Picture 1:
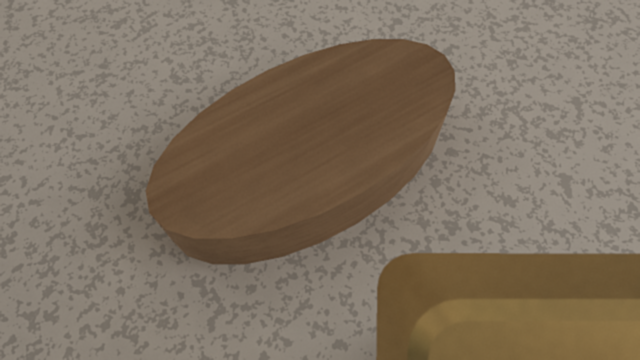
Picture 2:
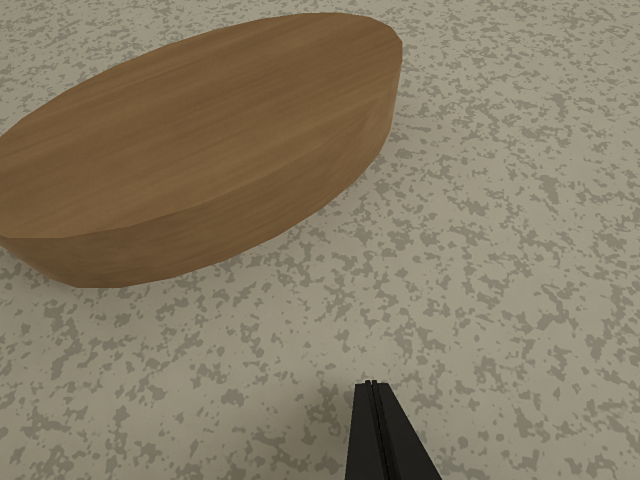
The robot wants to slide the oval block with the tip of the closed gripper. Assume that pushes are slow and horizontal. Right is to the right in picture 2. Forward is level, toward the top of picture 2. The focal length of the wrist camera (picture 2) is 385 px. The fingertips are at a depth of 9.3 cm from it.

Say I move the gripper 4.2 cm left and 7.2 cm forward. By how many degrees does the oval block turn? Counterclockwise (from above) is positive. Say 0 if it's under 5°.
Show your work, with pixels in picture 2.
The push goes from (370, 397) to (232, 172).
In picture 2, it goes mostly up.
The center of mass is at (220, 137). Projected to the push's height, it's at (226, 155).
The push's line passes through the center of mass.
Pushing up, through the center of mass, slides it with almost no turn.
Answer: 0

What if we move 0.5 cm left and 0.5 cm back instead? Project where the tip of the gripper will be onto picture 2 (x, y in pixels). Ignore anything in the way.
(352, 421)

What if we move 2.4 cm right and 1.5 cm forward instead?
(457, 334)

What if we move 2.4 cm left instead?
(271, 397)

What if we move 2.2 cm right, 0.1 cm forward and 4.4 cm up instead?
(550, 339)
